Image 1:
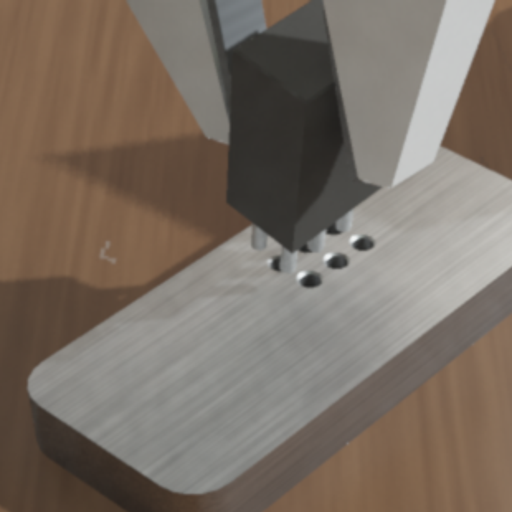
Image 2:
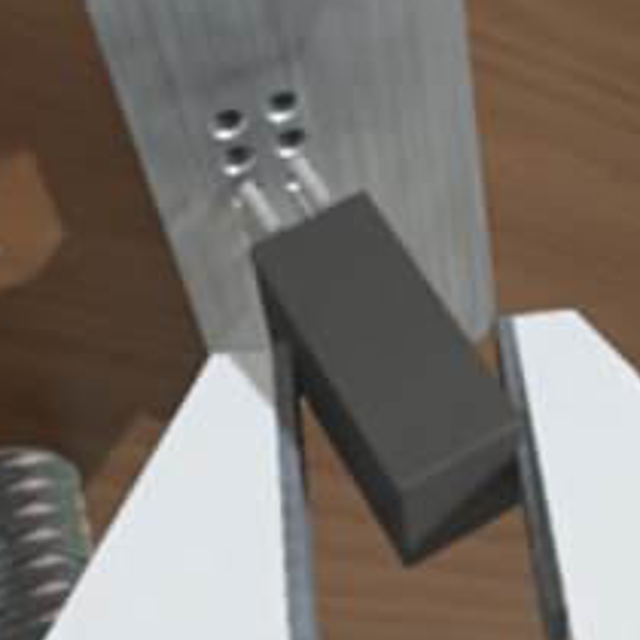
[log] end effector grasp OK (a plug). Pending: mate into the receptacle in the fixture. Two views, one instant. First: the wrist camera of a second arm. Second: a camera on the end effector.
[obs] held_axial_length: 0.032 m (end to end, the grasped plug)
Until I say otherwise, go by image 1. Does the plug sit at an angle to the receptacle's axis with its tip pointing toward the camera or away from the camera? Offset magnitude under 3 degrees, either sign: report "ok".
Away
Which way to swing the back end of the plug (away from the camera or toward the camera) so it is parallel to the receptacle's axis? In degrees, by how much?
Away, 11 degrees
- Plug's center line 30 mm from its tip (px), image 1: (319, 55)
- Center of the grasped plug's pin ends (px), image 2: (276, 208)
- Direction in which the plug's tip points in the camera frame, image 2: [-0.47, -0.66, 0.58]
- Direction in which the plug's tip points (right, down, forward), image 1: [-0.11, 0.56, 0.82]
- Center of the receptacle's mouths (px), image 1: (321, 252)
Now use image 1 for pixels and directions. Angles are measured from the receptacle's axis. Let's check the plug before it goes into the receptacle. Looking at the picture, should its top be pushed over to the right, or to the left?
Left
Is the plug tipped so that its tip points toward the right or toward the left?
Its tip points toward the left.
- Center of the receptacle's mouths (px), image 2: (264, 150)
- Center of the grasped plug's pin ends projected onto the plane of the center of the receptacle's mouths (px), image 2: (264, 174)
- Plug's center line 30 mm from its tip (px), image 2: (450, 477)
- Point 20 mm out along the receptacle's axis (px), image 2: (329, 323)
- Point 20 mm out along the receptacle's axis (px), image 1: (320, 120)
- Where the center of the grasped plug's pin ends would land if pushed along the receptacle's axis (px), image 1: (301, 262)
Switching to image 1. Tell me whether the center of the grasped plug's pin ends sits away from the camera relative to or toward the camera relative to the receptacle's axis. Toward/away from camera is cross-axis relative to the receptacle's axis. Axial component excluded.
Toward
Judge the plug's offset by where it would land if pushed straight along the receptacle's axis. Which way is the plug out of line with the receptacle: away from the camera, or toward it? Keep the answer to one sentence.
It is out of line toward the camera.
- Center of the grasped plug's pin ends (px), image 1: (301, 235)
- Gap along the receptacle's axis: 4.2 mm
